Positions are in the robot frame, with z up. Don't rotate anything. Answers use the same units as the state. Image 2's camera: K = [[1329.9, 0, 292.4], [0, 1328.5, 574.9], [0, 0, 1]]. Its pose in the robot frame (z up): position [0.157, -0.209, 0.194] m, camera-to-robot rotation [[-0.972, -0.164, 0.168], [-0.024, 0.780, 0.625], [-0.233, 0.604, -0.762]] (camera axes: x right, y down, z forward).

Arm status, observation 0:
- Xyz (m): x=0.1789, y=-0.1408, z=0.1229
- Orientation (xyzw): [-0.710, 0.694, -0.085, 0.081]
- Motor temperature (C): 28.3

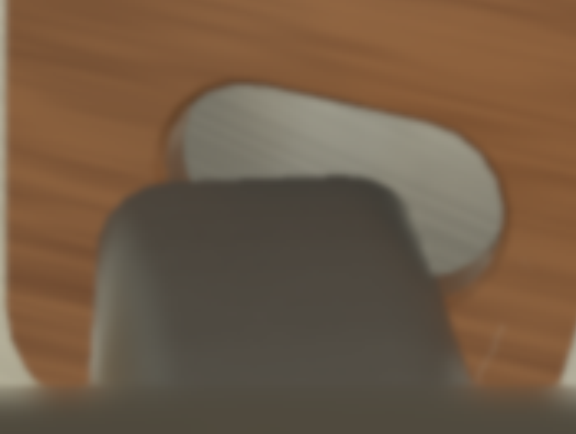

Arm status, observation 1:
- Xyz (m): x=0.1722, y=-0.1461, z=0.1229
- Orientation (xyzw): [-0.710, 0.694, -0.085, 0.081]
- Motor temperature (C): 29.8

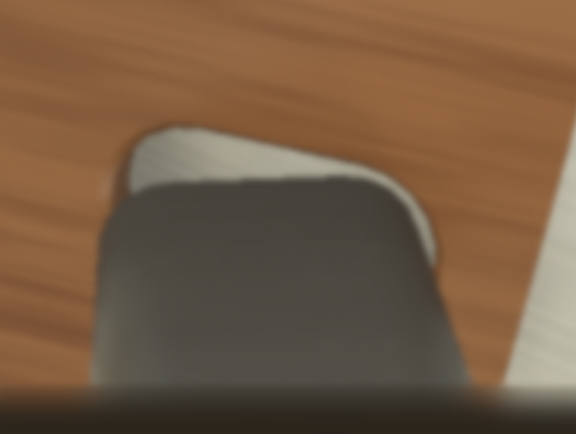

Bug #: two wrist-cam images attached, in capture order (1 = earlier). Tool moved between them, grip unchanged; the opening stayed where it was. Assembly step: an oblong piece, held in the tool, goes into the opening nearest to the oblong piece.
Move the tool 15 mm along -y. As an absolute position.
x=0.1722, y=-0.1611, z=0.1229
